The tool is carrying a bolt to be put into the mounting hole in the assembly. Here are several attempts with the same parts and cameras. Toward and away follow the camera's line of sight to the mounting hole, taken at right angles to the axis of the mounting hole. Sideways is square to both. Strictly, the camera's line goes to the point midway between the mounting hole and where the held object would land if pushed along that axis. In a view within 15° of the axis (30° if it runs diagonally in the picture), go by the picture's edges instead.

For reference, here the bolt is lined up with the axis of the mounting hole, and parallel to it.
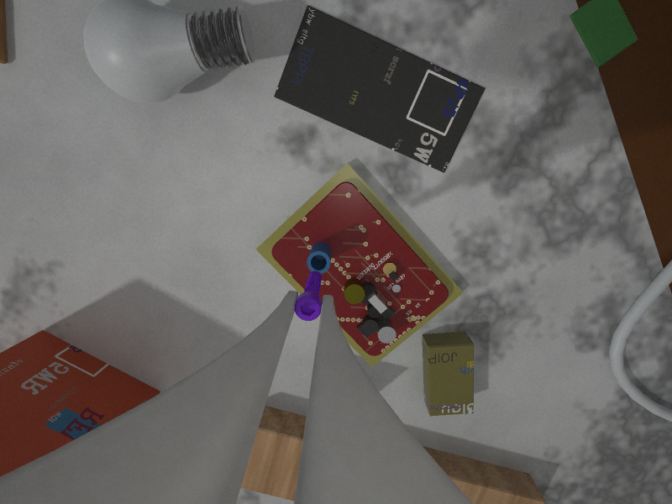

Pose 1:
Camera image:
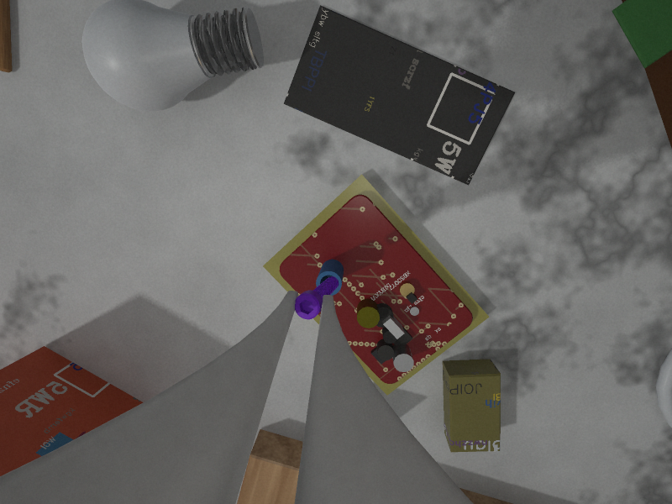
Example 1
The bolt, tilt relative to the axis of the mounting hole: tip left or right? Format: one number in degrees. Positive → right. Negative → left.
+10
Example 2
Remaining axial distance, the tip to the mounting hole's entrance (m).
0.005 m

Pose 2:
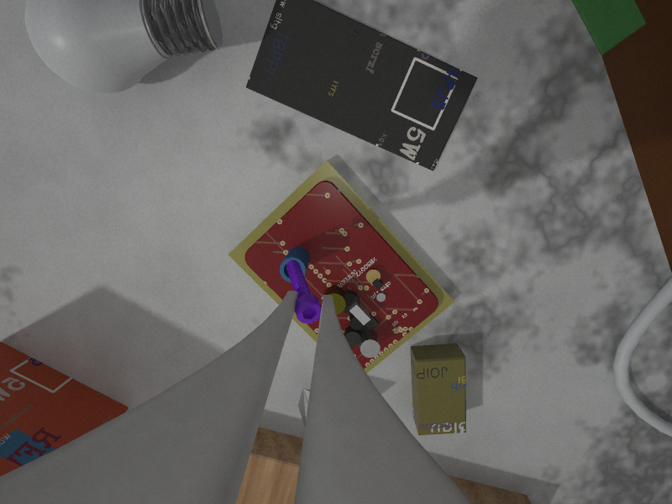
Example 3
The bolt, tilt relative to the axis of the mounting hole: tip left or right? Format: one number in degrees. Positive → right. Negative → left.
-19
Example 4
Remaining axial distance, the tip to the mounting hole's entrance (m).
0.006 m

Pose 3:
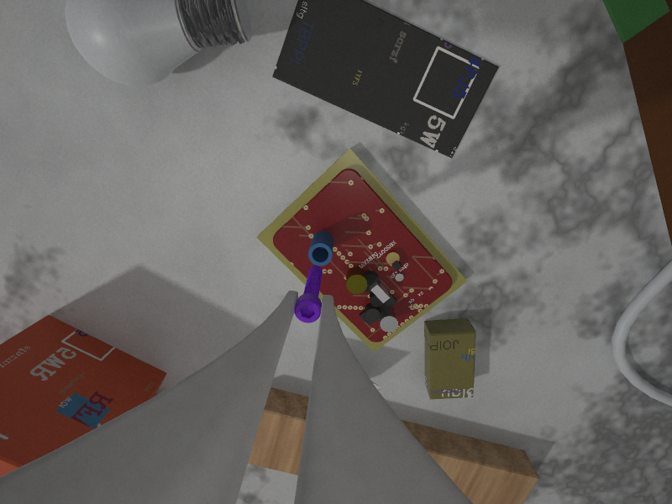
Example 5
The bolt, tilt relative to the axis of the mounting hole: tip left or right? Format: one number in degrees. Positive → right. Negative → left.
0
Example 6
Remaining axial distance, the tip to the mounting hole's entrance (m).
0.015 m

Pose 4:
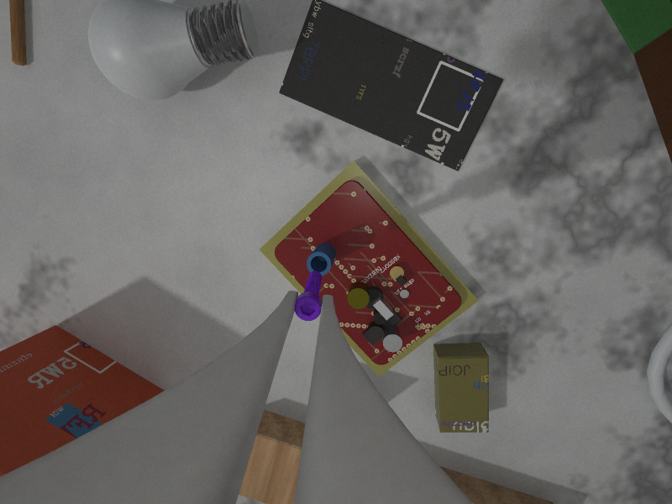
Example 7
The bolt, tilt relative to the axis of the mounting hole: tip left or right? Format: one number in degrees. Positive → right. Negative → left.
-5
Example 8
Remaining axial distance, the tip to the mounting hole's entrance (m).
0.011 m

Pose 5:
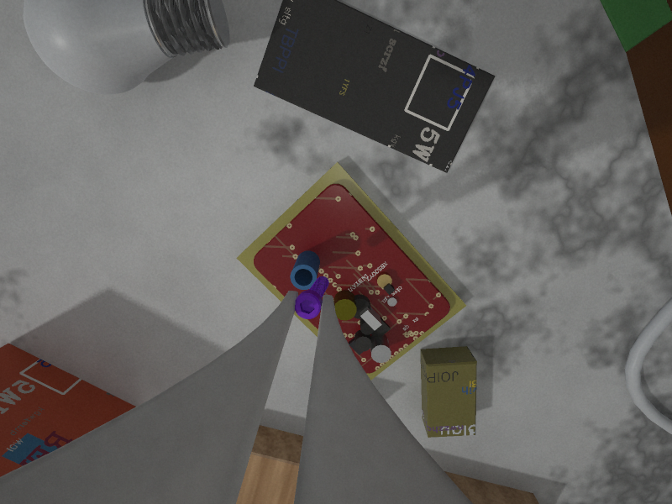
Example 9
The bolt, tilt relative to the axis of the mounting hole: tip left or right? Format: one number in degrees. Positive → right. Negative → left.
+7
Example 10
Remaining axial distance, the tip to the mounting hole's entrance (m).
0.002 m

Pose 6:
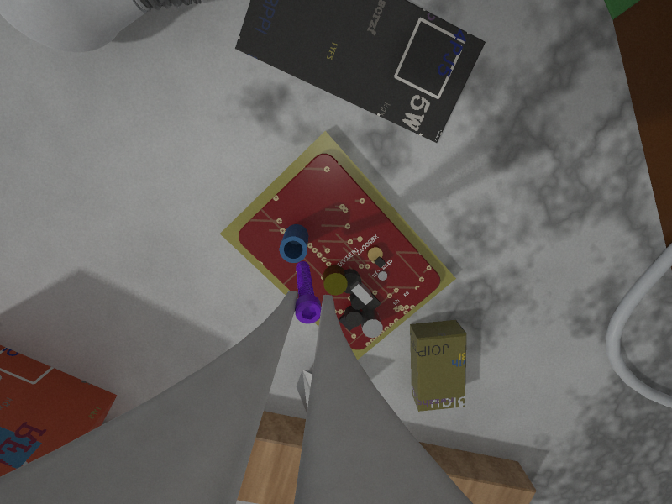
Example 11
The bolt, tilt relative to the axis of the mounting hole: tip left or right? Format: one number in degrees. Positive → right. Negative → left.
-6
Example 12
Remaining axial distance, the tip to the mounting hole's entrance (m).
0.000 m

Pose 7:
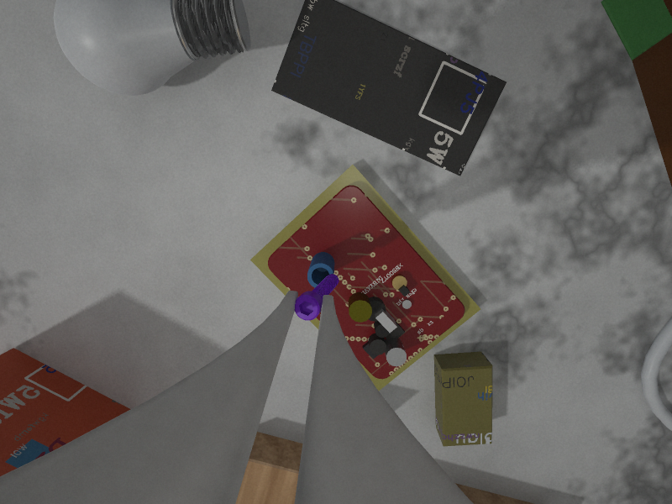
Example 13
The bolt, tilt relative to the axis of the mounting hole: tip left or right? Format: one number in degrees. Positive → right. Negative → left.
+13
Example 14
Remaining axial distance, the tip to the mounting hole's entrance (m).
0.002 m
